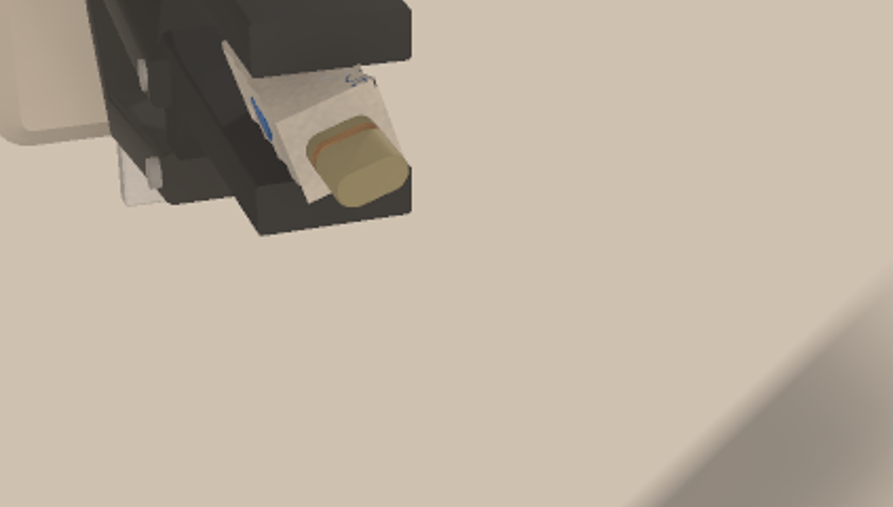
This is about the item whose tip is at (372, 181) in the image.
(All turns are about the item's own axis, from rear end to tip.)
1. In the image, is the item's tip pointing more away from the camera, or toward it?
Toward
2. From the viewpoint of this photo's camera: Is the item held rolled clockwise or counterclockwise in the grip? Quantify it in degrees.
Counterclockwise, 18.8°
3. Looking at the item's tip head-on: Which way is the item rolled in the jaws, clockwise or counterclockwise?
Counterclockwise
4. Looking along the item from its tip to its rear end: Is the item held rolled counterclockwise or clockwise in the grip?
Counterclockwise
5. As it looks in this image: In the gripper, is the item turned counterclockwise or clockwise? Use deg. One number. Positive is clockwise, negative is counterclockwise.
-18.8
